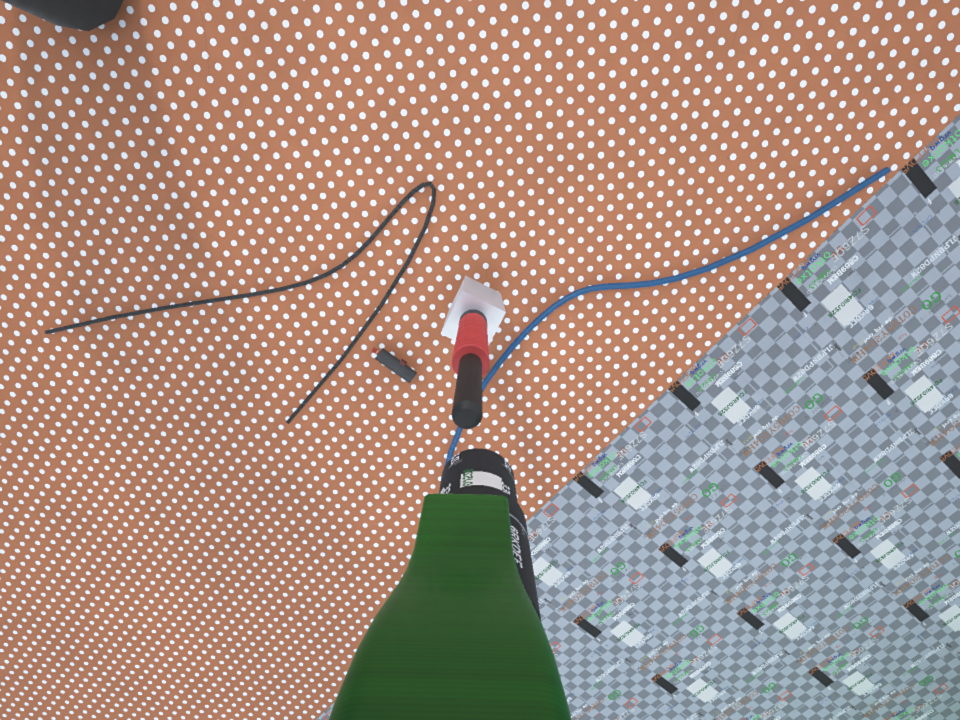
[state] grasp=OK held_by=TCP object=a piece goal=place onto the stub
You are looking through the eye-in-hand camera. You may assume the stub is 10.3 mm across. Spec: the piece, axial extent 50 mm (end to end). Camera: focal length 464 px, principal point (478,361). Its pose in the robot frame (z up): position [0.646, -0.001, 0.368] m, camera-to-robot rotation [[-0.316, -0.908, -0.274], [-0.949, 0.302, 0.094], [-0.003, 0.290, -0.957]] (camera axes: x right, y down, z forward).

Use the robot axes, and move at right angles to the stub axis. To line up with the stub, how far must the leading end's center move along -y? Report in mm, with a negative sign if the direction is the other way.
-1
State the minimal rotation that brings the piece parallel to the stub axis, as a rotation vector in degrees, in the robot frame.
[0, 0, 0]
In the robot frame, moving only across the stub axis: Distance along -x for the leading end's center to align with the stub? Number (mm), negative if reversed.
-9
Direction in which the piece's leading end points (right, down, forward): [0.00, -0.29, 0.96]
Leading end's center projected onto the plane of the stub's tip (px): (478,439)
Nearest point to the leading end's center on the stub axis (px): (464,454)
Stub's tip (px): (466,417)
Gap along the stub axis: 25 mm
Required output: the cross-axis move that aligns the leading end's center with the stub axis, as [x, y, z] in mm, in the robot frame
[8.9, 0.9, 0.0]
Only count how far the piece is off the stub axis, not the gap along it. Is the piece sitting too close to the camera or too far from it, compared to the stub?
Too far
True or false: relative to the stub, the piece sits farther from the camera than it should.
True
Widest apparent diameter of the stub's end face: 19 px
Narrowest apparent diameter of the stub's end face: 17 px
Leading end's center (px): (477,480)
